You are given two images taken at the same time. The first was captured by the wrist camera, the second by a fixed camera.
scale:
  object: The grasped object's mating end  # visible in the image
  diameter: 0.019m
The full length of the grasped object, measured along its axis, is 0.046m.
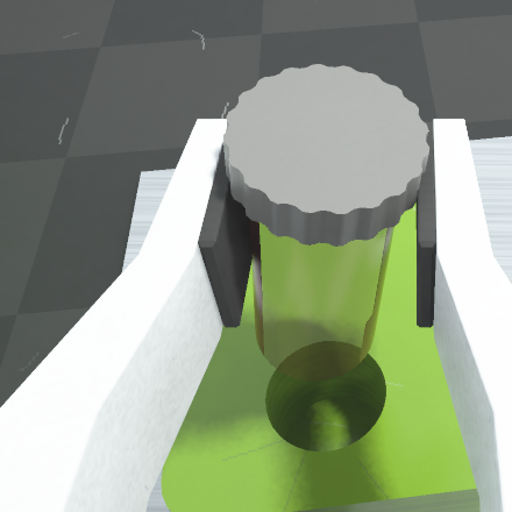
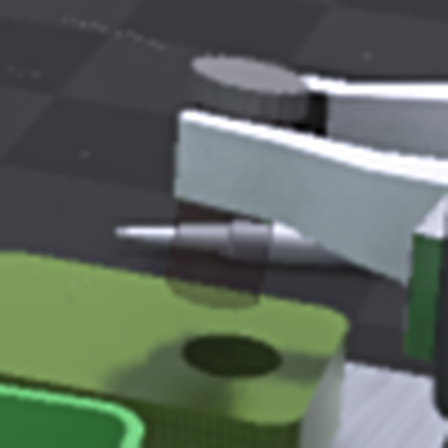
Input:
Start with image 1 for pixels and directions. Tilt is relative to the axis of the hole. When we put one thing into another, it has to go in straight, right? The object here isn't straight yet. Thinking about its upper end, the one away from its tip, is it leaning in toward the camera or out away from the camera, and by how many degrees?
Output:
In toward the camera, 6 degrees.
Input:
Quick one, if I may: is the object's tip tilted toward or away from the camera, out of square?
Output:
Away
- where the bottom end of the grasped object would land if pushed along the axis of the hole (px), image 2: (208, 352)
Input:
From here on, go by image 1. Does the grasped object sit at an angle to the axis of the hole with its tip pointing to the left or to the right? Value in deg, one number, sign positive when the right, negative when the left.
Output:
-7
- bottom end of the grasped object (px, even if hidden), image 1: (315, 328)
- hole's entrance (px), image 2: (231, 355)
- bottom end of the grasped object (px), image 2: (211, 294)
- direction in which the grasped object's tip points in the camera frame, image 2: [-0.15, 0.98, 0.14]
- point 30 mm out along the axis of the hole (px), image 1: (304, 286)
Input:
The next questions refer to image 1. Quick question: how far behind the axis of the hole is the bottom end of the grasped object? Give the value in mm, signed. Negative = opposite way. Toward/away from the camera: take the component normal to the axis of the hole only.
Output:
4.6
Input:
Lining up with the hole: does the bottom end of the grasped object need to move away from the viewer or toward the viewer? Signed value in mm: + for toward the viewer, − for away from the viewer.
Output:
4.6
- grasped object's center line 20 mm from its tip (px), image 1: (320, 258)
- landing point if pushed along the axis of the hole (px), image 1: (323, 369)
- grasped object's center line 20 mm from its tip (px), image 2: (228, 198)
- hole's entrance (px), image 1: (326, 393)
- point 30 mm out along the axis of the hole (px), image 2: (239, 216)
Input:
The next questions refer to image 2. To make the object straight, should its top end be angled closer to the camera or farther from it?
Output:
It should be angled closer to the camera.
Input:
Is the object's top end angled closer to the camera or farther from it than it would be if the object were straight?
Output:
It's angled farther from the camera.
